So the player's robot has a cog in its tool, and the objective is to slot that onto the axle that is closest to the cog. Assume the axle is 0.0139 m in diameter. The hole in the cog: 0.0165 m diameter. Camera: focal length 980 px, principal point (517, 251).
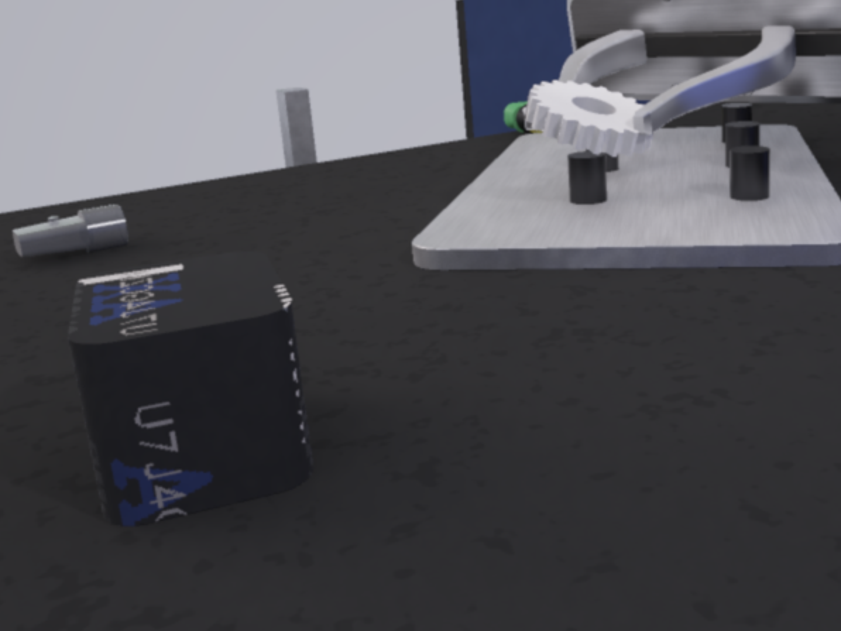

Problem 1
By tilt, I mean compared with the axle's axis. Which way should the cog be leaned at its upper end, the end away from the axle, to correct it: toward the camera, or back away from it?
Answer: Back away from it
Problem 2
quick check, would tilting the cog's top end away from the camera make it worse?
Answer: no
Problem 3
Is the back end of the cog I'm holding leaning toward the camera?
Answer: Yes.
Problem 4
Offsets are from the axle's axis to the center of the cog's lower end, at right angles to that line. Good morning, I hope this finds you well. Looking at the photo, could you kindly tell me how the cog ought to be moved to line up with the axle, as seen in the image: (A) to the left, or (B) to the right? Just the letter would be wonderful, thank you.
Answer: A
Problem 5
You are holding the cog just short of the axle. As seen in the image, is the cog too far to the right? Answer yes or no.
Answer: Yes
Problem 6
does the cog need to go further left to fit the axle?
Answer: yes
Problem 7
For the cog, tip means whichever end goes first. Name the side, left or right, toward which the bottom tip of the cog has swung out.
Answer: left
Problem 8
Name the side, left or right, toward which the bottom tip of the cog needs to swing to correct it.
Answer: right
